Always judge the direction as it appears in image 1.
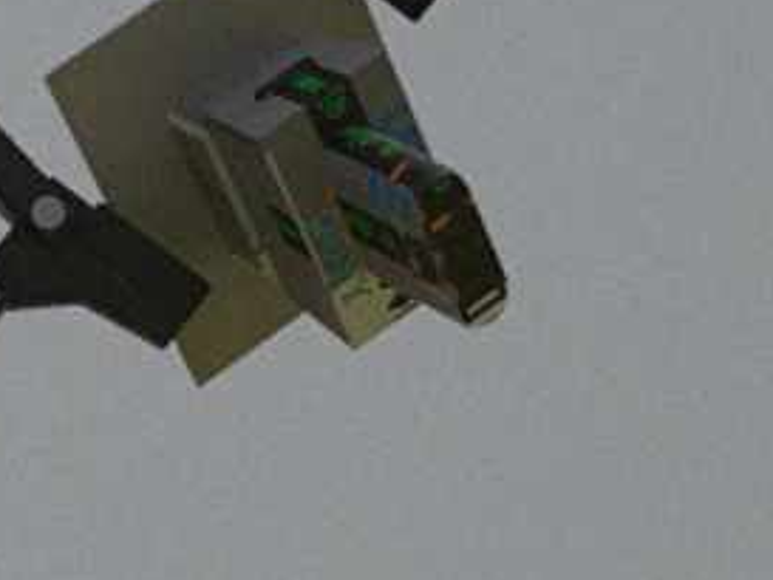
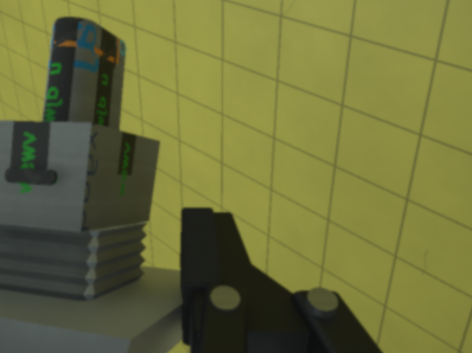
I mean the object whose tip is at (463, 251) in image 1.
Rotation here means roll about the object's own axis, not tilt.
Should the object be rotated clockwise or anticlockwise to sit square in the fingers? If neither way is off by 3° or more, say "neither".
anticlockwise
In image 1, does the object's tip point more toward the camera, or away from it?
toward
